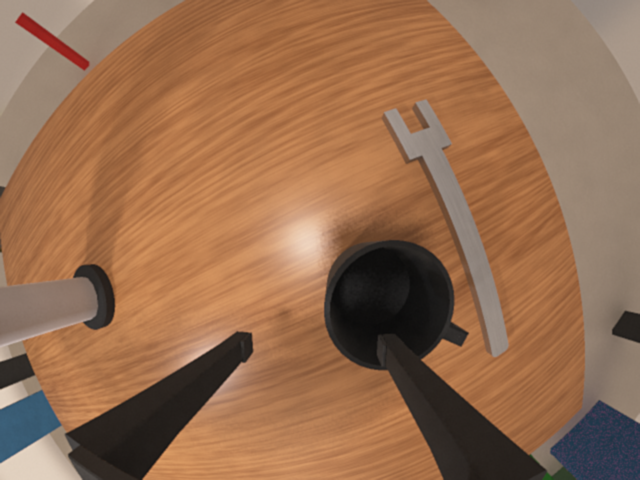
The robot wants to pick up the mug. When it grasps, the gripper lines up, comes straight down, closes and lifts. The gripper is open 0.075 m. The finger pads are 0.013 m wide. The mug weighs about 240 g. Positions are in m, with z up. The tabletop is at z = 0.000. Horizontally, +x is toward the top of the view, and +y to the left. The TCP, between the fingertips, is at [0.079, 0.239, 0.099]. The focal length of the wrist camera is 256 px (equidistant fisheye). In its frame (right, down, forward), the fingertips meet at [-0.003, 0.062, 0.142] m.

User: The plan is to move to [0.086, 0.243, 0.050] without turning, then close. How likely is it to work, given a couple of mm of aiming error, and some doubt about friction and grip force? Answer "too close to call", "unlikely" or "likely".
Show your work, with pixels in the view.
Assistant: Open fingertips: [265, 312] and [361, 313]
Their height above the table: 0.050 m
Way in: clear.
The fingers overlap it by 0.044 m from their tips.
Width at the pads: 0.006 m
Once gripped, the pads press on it about 10° from head-on.
Weight: about 240 g
Center of mass: [383, 296], 0.044 m horizontally from the middle of where it's gripped
The pads can hold that.
Answer: likely

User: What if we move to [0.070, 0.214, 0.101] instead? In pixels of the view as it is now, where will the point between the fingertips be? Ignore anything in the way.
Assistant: [356, 360]
